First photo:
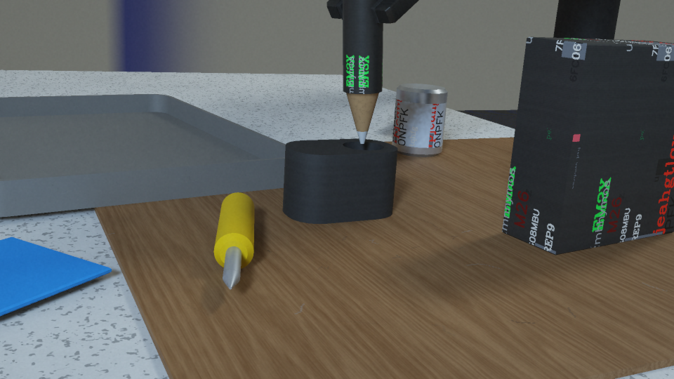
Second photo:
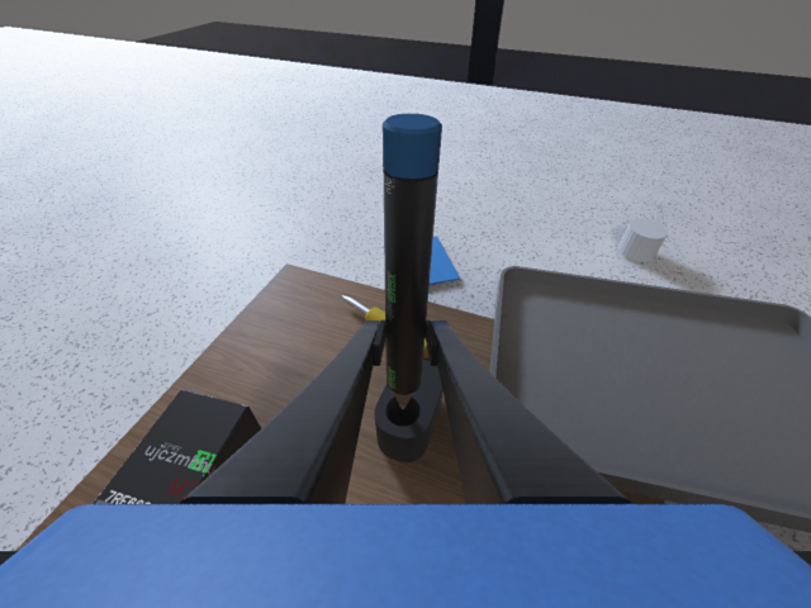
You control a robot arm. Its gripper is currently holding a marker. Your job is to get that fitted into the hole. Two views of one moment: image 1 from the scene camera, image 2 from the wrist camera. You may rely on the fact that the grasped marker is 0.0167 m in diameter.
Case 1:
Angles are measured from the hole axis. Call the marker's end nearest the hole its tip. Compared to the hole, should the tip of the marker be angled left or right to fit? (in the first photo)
Left.

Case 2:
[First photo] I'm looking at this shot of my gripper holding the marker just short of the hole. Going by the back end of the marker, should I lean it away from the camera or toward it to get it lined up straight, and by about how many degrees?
Away from the camera, 2°

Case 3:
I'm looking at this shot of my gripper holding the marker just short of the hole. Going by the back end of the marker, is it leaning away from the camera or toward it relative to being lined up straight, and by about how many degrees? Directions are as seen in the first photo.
Toward the camera, 2°
